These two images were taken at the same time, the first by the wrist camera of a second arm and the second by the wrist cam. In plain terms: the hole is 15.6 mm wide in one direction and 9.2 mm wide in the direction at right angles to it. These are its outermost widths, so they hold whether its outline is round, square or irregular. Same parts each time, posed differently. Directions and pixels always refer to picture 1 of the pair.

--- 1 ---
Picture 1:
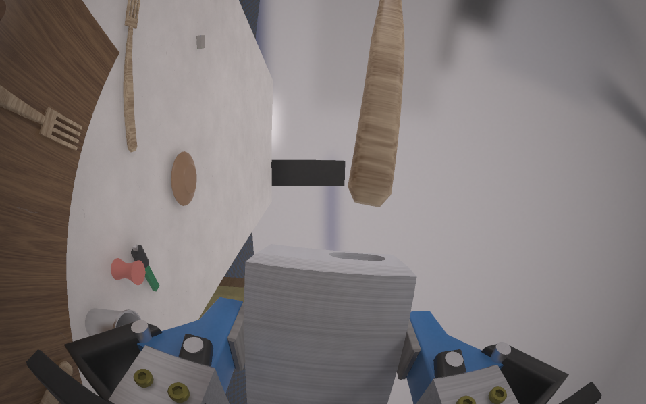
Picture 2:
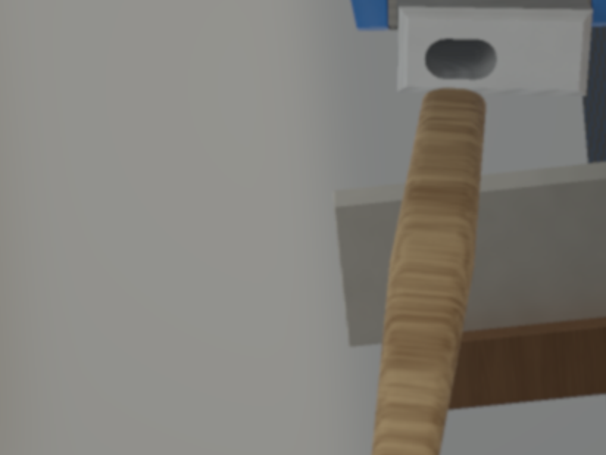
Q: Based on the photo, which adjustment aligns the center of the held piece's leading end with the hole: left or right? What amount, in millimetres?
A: left, 1 mm
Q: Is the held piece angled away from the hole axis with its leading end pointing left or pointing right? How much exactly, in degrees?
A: left, 5°
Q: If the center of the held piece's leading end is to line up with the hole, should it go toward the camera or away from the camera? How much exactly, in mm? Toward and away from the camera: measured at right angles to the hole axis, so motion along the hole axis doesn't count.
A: toward, 4 mm
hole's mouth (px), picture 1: (357, 256)

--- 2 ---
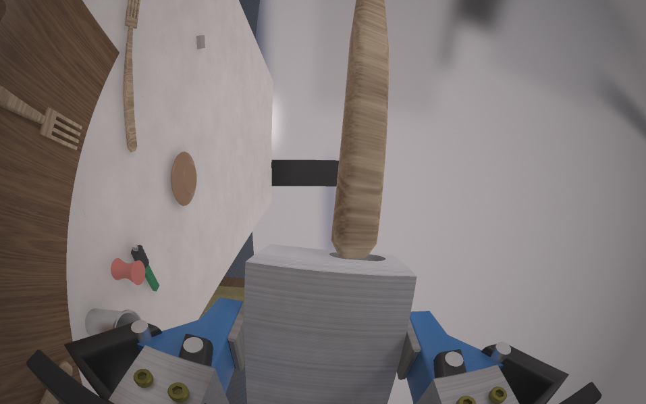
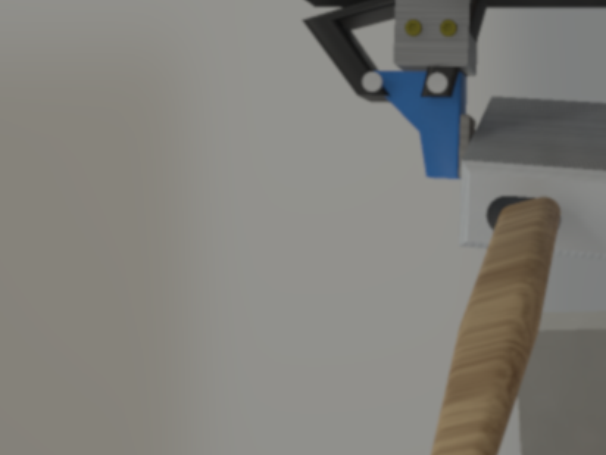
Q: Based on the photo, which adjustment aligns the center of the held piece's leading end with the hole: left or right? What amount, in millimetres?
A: right, 1 mm
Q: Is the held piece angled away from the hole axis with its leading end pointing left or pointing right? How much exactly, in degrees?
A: left, 1°
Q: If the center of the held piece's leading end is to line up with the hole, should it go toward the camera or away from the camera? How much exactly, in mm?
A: away, 2 mm
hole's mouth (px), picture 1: (357, 256)

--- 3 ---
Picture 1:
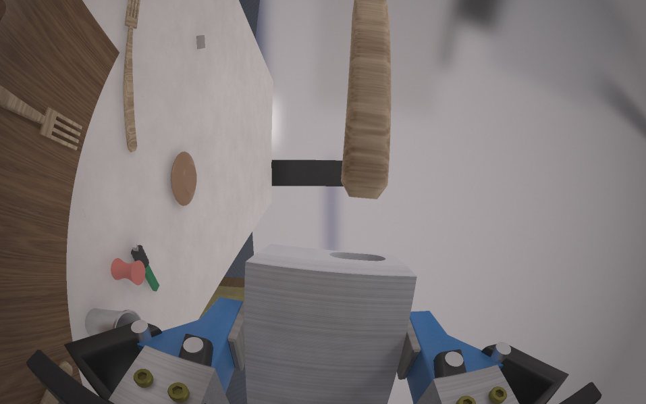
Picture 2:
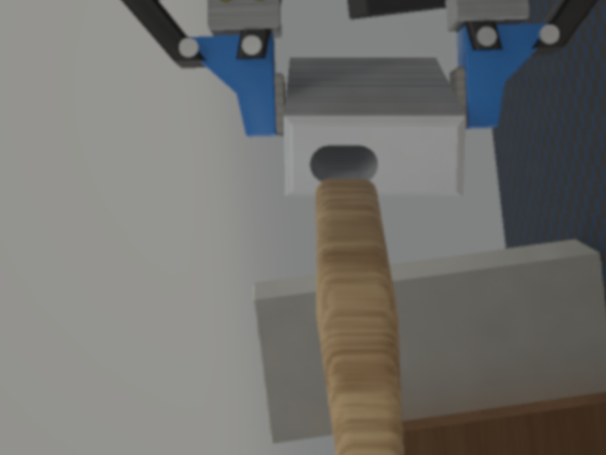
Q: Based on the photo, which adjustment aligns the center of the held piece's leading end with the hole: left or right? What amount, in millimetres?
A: 0 mm
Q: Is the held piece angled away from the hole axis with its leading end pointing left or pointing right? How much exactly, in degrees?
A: 0°
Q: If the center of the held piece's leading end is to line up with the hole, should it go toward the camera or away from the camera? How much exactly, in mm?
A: 0 mm
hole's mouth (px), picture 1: (357, 256)

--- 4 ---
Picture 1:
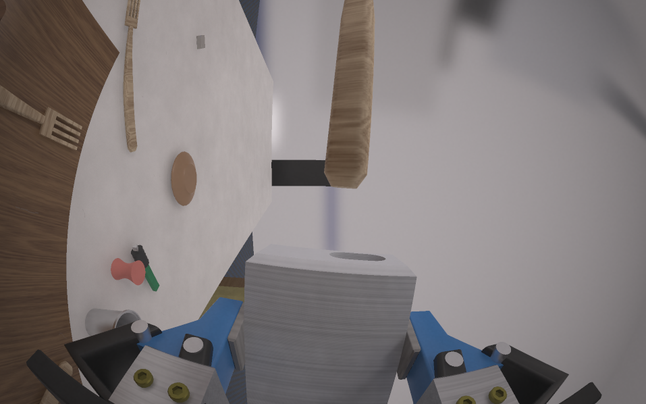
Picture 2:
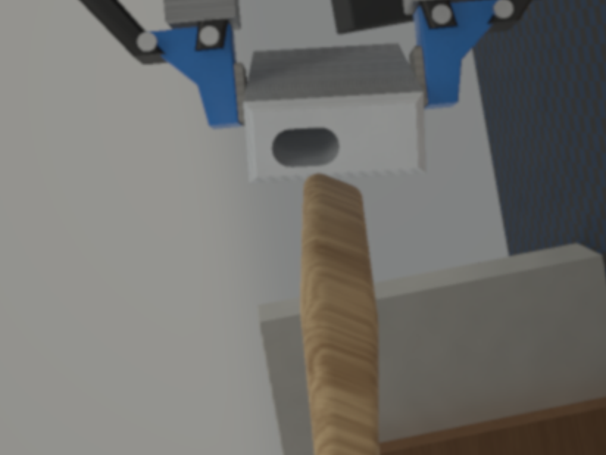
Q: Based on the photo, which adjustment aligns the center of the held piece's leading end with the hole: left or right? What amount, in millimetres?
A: right, 6 mm
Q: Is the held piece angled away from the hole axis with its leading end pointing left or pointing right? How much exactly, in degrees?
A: left, 1°
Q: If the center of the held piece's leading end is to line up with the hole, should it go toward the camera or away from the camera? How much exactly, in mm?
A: toward, 3 mm
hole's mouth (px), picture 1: (357, 256)

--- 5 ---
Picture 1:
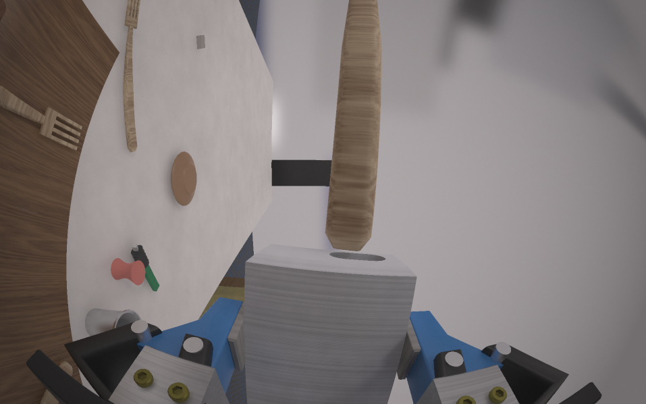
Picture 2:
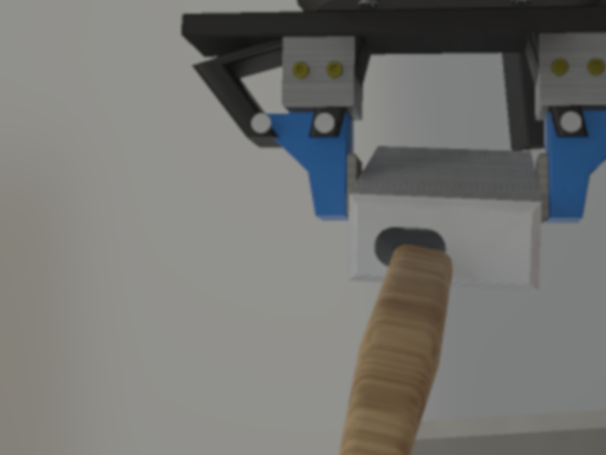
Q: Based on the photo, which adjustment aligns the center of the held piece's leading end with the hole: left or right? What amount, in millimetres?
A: right, 3 mm
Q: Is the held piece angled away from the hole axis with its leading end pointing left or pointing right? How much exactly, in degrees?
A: 0°
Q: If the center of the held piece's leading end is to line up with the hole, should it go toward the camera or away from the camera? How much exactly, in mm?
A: toward, 1 mm
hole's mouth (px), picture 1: (357, 256)

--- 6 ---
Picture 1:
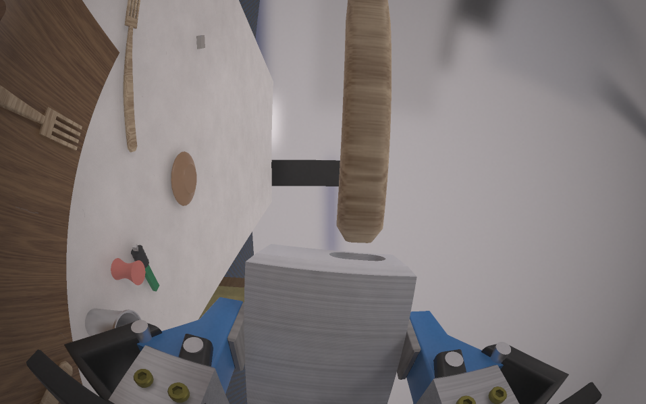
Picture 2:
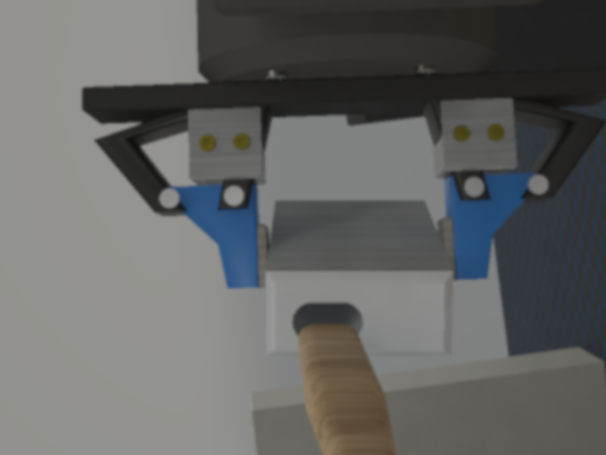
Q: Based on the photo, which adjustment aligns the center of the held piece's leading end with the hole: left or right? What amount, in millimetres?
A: 0 mm
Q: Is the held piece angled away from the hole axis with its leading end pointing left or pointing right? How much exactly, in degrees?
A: 0°
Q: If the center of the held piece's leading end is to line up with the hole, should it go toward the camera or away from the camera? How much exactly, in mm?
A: toward, 2 mm
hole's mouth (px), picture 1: (357, 256)
